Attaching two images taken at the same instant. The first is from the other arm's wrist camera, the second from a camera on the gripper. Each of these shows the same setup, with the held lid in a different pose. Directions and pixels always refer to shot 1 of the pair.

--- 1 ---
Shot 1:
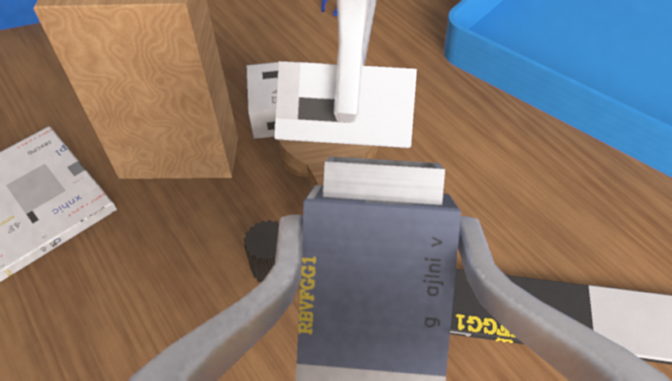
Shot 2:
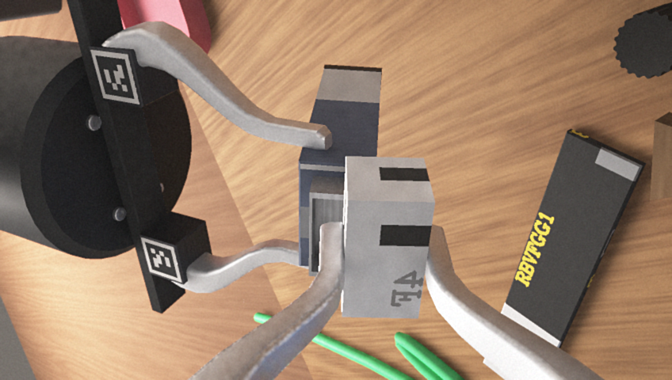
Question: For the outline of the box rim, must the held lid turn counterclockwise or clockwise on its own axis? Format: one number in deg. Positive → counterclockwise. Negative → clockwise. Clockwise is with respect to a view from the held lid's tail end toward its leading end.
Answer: 0
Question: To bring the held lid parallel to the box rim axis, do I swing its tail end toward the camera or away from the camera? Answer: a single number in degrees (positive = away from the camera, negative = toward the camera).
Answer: -5
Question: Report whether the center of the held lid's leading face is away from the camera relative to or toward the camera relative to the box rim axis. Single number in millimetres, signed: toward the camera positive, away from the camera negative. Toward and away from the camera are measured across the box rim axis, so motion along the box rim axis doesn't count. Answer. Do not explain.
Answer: -12.0
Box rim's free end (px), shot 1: [384, 162]
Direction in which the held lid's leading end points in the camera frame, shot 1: [-0.06, 0.99, 0.08]

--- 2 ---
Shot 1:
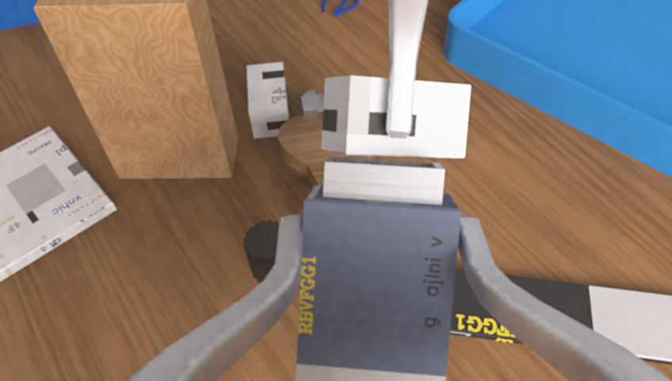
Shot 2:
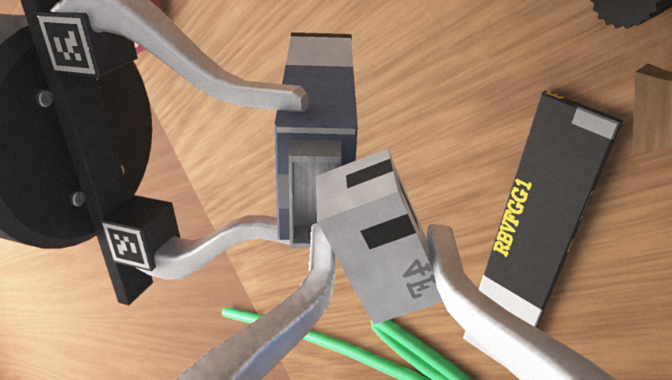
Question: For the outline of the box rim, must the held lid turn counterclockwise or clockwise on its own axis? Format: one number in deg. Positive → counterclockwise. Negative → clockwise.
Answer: -25
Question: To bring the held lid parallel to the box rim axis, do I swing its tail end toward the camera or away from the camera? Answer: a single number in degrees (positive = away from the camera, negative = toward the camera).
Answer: -2
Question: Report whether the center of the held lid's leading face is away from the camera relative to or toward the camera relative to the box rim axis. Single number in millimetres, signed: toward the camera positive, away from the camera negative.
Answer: -15.5
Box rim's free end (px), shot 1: [384, 162]
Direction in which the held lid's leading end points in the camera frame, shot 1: [-0.06, 0.99, 0.13]
